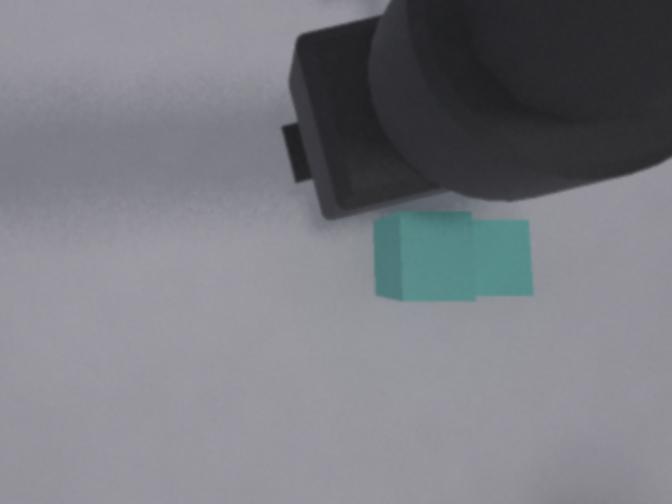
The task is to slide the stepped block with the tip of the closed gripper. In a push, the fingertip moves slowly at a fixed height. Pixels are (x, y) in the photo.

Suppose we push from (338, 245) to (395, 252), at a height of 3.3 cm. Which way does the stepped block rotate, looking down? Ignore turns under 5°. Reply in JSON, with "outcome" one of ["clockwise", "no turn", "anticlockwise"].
{"outcome": "no turn"}

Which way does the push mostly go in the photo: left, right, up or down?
right
